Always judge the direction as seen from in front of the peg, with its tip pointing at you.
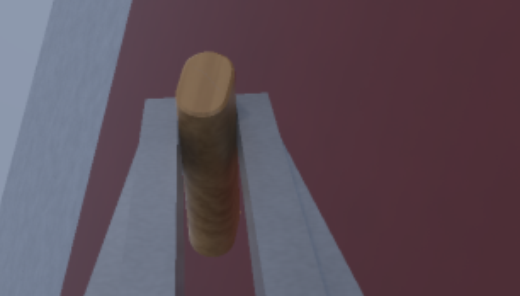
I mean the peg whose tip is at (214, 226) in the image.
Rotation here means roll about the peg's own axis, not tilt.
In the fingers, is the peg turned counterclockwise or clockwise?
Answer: Counterclockwise
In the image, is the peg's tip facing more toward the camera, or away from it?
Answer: Away
